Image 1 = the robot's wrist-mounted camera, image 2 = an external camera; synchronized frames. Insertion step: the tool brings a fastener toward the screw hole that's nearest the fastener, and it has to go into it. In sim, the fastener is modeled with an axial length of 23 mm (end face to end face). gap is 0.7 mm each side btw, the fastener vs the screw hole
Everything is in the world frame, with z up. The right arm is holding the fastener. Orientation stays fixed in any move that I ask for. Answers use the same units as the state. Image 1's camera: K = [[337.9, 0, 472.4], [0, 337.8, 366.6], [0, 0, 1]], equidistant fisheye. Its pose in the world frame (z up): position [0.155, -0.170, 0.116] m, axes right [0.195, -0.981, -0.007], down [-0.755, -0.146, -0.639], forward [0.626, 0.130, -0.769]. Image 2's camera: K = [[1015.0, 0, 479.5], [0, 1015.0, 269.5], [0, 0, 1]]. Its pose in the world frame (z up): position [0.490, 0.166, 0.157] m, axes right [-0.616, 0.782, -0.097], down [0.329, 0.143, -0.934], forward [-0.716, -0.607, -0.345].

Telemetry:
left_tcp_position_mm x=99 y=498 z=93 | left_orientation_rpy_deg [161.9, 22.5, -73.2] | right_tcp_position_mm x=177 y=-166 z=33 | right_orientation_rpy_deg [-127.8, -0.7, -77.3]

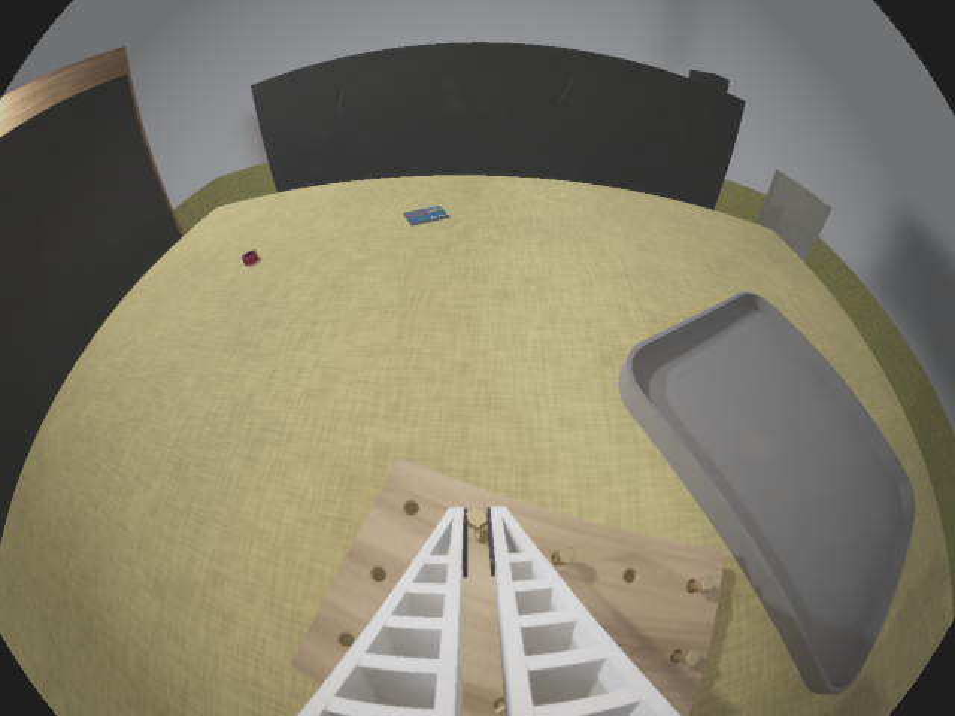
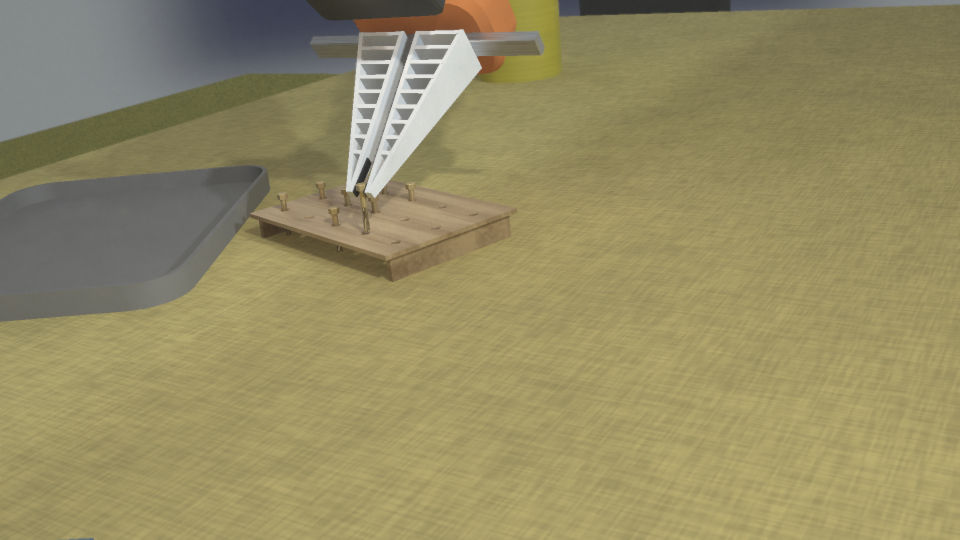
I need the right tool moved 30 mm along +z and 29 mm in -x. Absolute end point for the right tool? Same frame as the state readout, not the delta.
x=148 y=-166 z=63

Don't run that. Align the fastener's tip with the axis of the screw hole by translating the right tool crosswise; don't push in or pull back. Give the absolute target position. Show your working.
Now at x=177 y=-166 z=33
Move by x=0 y=-2 z=0
x: 177 + 0 = 177
y: -166 - 2 = -168
z: 33 + 0 = 33
Answer: x=177 y=-168 z=33
